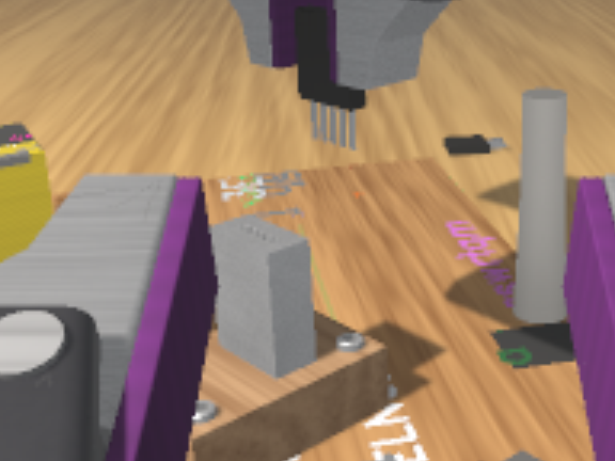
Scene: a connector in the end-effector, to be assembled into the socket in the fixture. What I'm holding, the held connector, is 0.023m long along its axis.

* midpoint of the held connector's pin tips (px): (333, 144)
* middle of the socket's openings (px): (257, 233)
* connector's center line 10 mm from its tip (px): (331, 87)
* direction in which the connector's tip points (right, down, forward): [0.03, 0.95, 0.31]
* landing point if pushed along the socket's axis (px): (340, 275)
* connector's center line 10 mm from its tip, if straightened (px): (331, 87)

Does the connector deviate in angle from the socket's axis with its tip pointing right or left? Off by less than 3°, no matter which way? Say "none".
none

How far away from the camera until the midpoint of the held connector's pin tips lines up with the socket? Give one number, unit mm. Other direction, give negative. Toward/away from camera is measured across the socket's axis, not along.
23

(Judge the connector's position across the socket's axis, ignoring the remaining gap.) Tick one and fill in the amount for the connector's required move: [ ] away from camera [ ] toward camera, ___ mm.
Away from camera, 23 mm

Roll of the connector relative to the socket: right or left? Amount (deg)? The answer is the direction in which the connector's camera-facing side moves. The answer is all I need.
0°

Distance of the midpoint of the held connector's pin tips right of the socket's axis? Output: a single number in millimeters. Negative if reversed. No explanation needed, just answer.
15

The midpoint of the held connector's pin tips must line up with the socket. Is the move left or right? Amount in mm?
15 mm left
